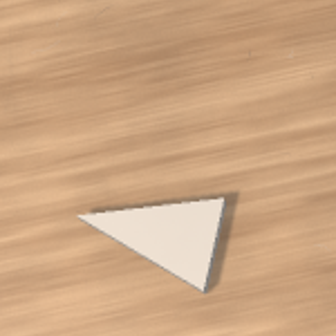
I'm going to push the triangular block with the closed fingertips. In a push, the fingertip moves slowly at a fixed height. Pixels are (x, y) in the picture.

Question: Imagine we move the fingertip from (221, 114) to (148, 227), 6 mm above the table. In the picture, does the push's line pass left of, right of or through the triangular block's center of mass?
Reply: Left of it

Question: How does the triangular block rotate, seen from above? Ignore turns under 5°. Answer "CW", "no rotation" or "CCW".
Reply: CCW
